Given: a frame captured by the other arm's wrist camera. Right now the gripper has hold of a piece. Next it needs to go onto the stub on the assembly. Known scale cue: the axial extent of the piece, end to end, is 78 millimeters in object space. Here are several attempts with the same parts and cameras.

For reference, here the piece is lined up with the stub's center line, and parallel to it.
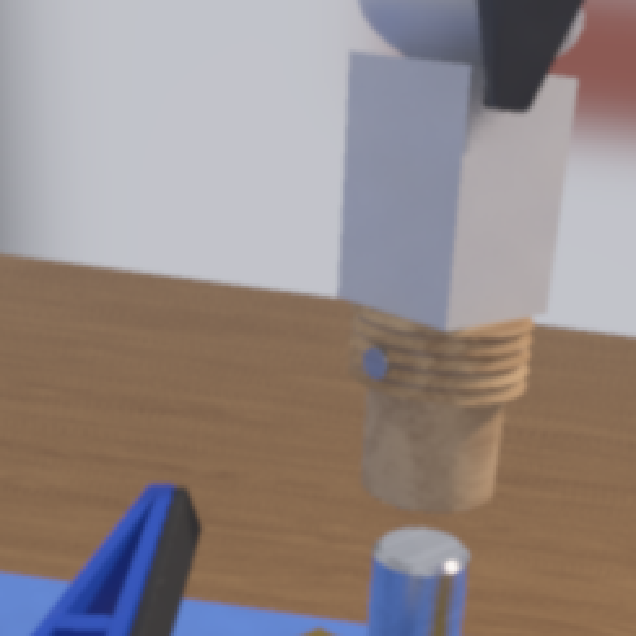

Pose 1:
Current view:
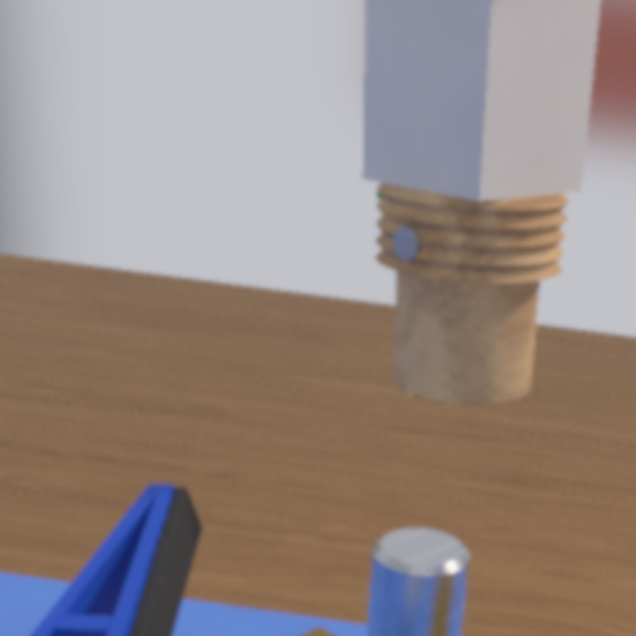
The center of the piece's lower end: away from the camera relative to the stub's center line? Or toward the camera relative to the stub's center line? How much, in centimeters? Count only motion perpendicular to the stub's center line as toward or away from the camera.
0.07 cm away
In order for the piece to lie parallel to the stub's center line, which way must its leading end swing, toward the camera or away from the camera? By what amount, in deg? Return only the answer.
1° toward
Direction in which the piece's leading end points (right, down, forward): [-0.07, 0.91, 0.42]

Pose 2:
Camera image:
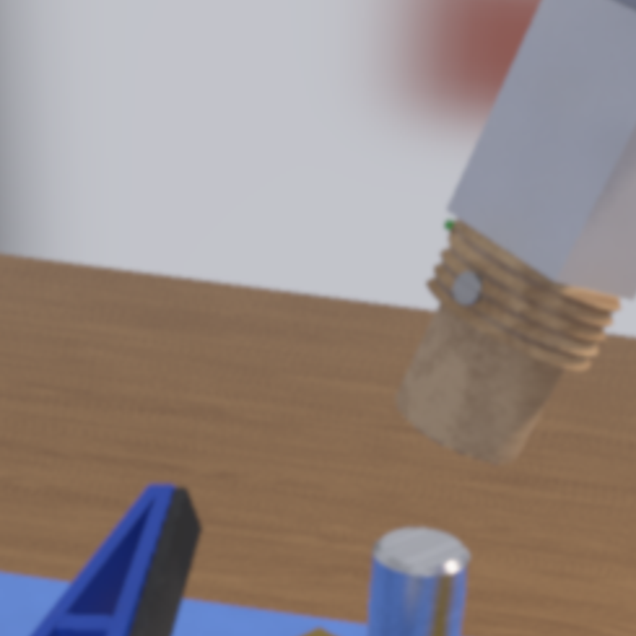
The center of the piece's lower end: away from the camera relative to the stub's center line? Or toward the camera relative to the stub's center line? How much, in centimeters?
0.01 cm toward
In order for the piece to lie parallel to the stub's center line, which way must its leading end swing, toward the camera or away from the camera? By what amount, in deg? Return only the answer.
1° toward
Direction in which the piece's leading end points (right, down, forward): [-0.44, 0.82, 0.37]

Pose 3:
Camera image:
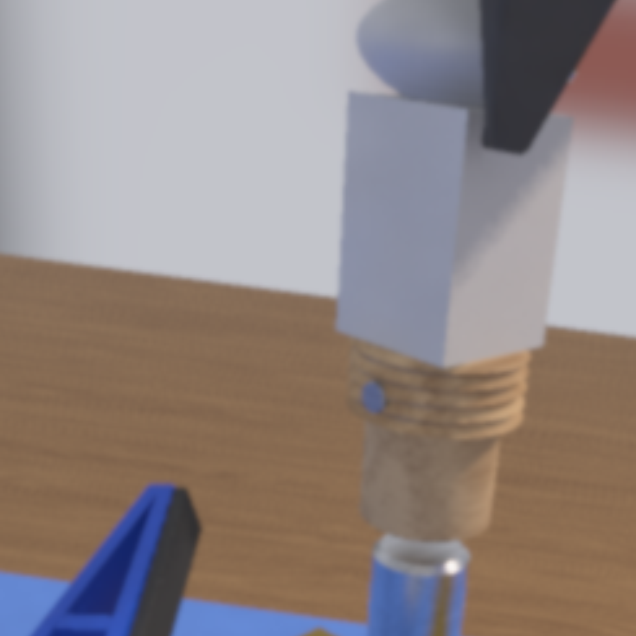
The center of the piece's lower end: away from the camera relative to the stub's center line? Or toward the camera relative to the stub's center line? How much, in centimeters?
0.02 cm toward
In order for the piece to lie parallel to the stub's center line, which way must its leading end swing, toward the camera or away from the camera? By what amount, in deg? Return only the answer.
0°
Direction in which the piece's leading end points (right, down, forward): [-0.11, 0.91, 0.40]

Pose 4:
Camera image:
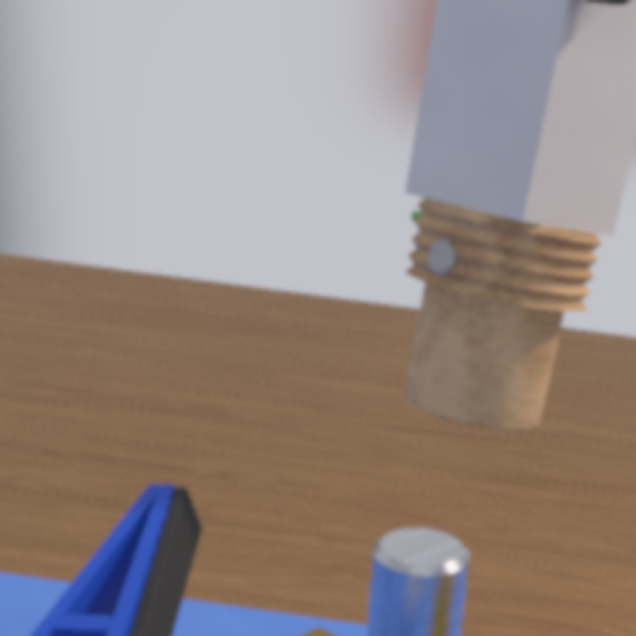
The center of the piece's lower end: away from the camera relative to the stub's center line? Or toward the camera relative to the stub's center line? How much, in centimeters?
0.12 cm toward
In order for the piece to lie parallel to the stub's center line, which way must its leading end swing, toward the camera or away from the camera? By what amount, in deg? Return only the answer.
5° away
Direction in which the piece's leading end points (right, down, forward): [-0.20, 0.93, 0.31]

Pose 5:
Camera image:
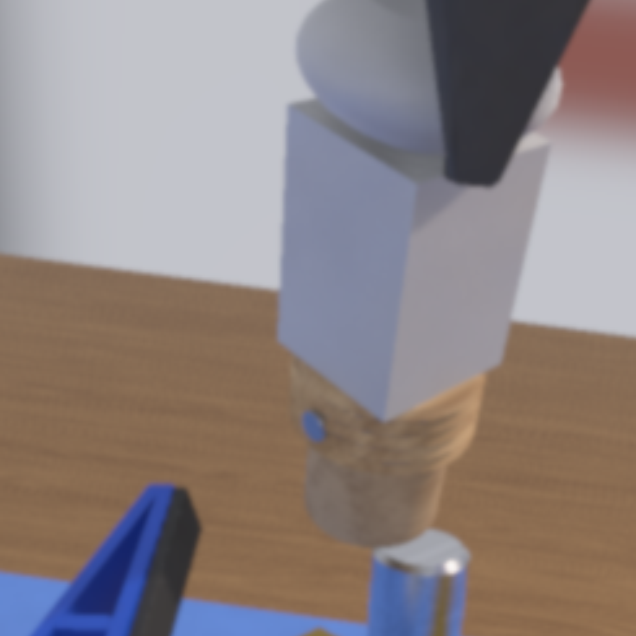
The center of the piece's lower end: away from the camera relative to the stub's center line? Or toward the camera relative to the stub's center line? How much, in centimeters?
0.09 cm toward
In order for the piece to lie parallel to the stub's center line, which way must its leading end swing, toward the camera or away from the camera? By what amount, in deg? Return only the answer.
20° toward
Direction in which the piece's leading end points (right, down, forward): [-0.18, 0.71, 0.68]
